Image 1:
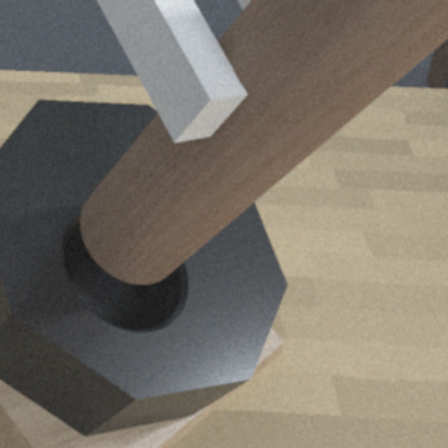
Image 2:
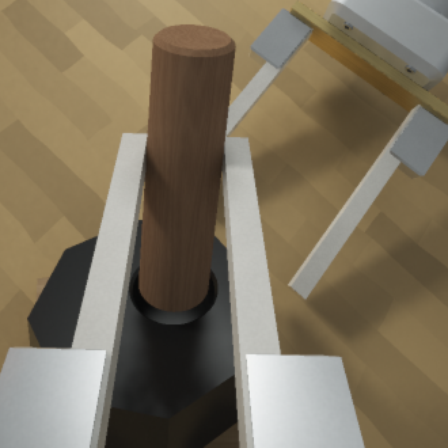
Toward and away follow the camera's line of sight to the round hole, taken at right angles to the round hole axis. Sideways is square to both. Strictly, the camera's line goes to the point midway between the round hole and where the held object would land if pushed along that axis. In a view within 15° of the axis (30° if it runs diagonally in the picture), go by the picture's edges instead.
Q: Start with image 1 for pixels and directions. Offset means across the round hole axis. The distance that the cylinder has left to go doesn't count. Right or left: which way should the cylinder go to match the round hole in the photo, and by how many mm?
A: Right, 4.4 mm
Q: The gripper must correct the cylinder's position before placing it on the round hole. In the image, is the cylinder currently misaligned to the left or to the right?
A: To the left
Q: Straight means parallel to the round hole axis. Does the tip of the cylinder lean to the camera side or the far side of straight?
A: It leans to the far side, by 3°.
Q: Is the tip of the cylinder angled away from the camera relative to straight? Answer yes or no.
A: yes
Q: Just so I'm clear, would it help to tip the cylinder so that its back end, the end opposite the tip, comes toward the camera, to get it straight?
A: No
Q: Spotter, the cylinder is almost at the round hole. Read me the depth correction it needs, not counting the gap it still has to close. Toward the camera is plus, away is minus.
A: +2.1 mm
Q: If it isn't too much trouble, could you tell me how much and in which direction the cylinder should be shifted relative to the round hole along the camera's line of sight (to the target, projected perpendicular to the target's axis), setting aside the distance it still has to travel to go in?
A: 2.1 mm toward the camera
